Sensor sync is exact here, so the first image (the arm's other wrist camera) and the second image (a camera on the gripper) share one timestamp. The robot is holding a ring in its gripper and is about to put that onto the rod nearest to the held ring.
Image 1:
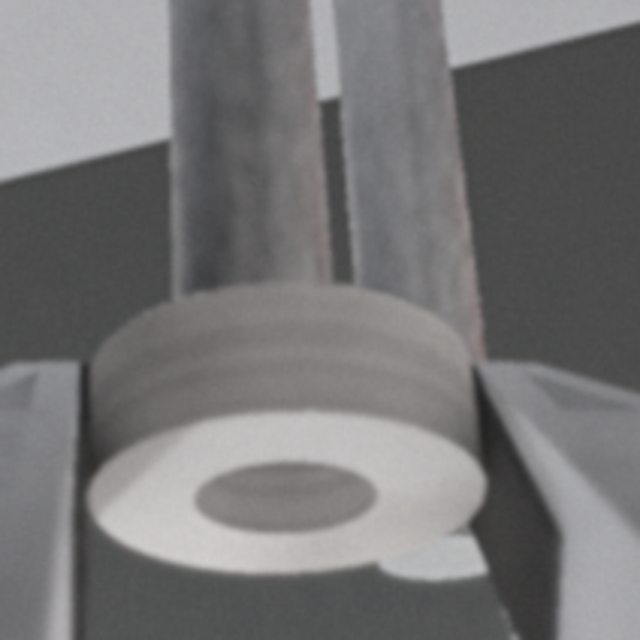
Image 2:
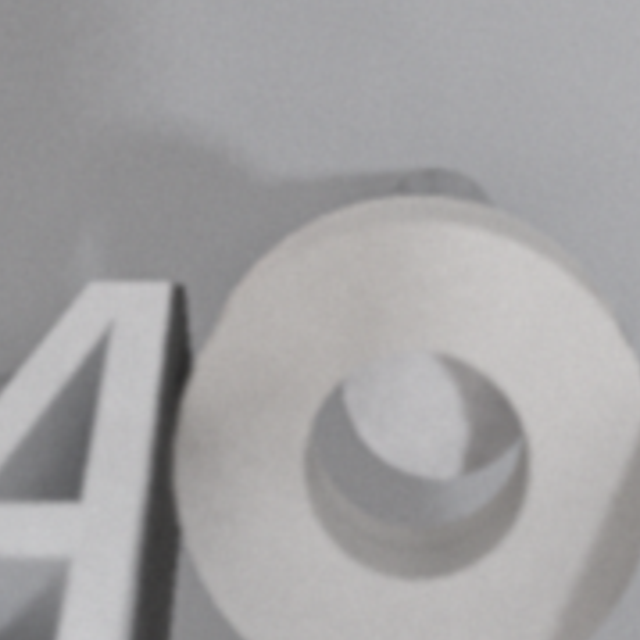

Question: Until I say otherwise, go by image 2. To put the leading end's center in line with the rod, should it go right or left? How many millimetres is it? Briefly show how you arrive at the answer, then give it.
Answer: Leading end at [418, 421], rod at [441, 378]
Gap along the axis ≈ 0.6 mm
Pushed straight on, it lands at [418, 418]
Its miss has a component of 22.9 px left
Scale that way ≈ 22.71 px/mm
Offset = 22.9 / 22.71 = 1.0 mm
Answer: Right, 1.0 mm

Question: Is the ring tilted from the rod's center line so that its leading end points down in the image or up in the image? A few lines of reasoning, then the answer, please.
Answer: Leading end at [418, 421]
10 mm back along its center line: [417, 486]
If it were straight, that would be at [416, 473]
The difference has a component of 13.0 px down in the image
At about 26.13 px/mm, that's 13.0 / 26.13 = 0.5 mm
Its rear end leans asin(0.5 / 10) = 3° that way, so its leading end points up in the image
Answer: Up

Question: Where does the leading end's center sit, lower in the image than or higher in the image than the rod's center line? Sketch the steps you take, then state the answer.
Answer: Leading end at [418, 421], rod at [441, 378]
Gap along the axis ≈ 0.6 mm
Pushed straight on, it lands at [418, 418]
Its miss has a component of 40.2 px down in the image
Scale that way ≈ 23.17 px/mm
Offset = 40.2 / 23.17 = 1.7 mm
Answer: Lower

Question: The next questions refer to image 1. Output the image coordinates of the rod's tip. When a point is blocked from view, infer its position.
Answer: [257, 376]

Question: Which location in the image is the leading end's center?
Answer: [278, 372]

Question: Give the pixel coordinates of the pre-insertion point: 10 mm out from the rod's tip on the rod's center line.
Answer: [265, 560]

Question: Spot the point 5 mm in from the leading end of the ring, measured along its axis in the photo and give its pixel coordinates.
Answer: [283, 461]

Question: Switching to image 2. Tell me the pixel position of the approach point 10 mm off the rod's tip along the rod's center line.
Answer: [442, 425]

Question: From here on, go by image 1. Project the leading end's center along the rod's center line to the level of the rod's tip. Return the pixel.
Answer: [277, 362]
